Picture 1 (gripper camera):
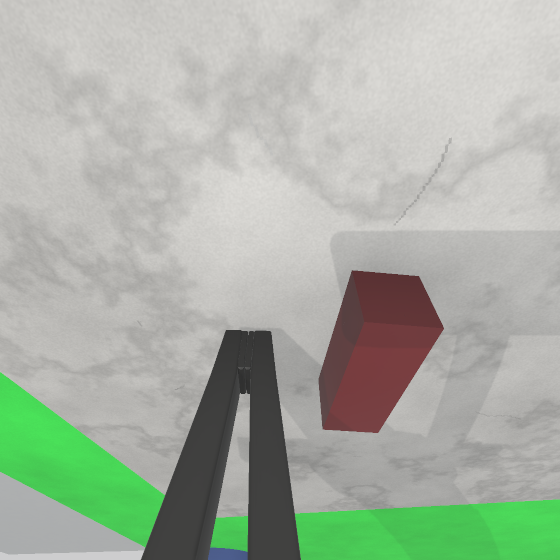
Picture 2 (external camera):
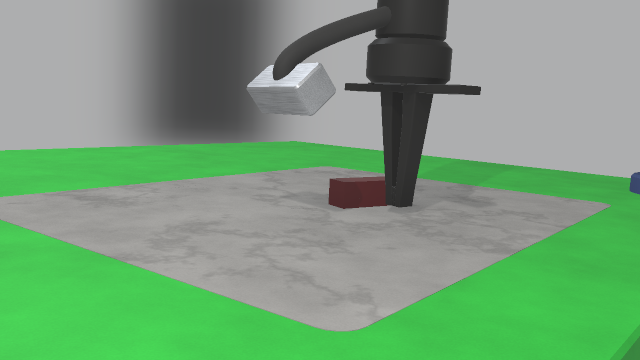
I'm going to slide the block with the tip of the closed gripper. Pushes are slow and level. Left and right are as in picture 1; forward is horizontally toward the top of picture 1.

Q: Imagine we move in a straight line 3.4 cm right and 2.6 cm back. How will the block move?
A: It slides, and turns counterclockwise by about 25° (seen from above).
